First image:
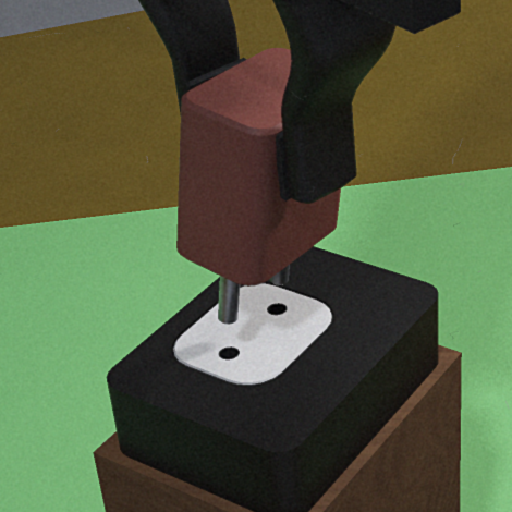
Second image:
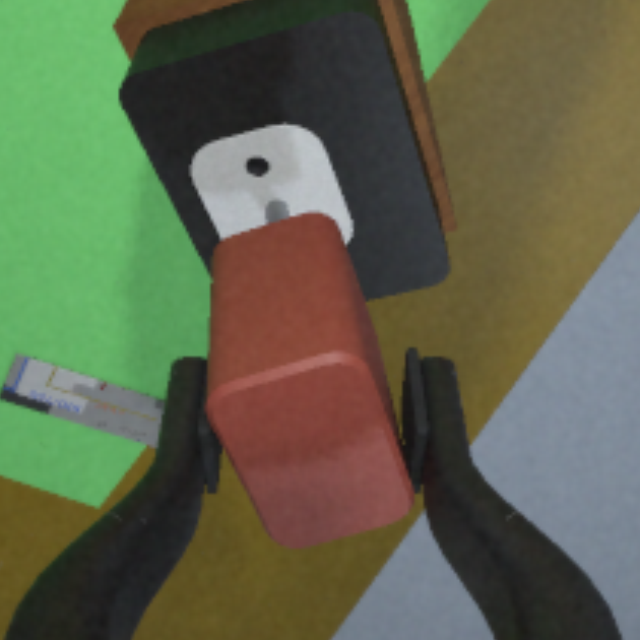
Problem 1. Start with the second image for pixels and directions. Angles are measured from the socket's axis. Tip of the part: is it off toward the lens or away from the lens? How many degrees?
Away from the lens, 7°
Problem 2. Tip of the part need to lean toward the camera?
Yes
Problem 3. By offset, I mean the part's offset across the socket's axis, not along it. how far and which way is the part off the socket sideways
4.3 mm right
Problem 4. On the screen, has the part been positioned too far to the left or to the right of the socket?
It has been positioned too far to the right.
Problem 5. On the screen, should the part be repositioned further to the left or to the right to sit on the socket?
It should be repositioned further to the left.
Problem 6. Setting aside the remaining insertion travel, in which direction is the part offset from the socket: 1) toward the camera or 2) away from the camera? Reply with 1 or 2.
2
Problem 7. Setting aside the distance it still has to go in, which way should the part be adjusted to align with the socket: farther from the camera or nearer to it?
Nearer
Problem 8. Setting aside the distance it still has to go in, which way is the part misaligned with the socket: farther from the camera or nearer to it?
Farther
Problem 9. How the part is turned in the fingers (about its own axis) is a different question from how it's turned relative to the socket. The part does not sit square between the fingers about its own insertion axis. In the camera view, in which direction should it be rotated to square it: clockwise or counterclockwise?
Clockwise
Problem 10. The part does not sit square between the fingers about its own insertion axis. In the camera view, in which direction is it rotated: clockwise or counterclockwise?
Counterclockwise
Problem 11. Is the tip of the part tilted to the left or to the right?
The tip is tilted to the left.
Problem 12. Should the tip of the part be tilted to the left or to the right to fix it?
The tip should be tilted to the right.
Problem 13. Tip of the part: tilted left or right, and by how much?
Left by 5°
